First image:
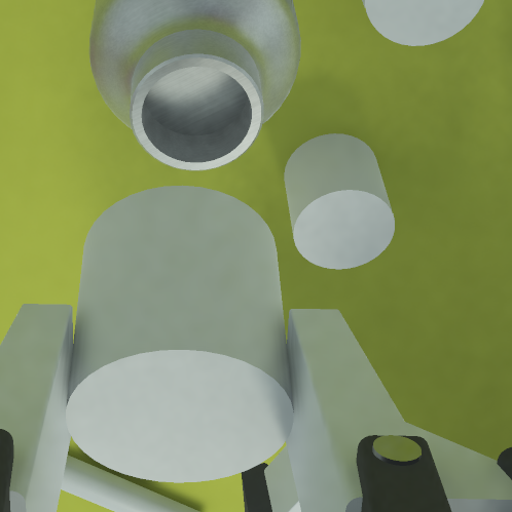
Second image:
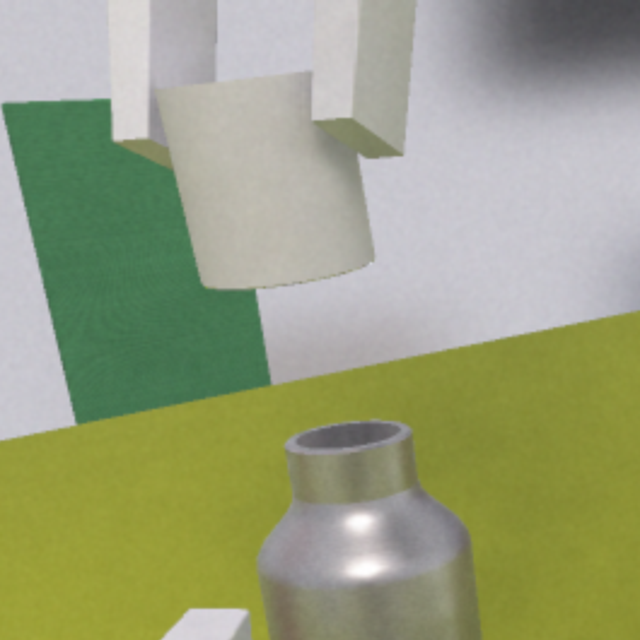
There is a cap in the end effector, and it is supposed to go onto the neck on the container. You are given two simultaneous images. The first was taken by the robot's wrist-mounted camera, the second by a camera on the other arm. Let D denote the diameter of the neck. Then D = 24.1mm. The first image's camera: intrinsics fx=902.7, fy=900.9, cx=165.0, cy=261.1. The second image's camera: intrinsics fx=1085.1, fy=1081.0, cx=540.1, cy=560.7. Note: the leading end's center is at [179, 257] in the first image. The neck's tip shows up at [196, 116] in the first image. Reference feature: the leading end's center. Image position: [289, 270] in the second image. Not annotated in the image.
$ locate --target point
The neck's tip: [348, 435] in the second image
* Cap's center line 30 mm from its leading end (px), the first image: [179, 416]
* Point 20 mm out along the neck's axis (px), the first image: [198, 180]
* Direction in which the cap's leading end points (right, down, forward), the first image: [0.01, -0.71, 0.71]
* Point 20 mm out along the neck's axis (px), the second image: [332, 328]
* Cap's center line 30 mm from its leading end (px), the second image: [251, 84]
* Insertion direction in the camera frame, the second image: [0.08, 0.93, 0.35]
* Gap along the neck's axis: 31.4 mm
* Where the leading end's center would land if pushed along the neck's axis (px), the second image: [316, 444]
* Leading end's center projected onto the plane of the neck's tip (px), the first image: [179, 148]

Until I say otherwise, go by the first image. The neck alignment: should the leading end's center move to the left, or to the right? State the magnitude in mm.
Right, 3.2 mm

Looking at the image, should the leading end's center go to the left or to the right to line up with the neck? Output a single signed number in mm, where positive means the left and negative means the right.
-3.2

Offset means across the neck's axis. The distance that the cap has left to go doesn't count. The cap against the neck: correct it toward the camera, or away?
toward the camera

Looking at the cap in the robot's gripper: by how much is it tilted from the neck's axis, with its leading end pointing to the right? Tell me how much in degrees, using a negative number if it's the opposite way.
0

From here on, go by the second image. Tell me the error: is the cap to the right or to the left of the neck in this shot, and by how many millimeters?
To the left, 6.0 millimeters

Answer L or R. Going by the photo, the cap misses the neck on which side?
L
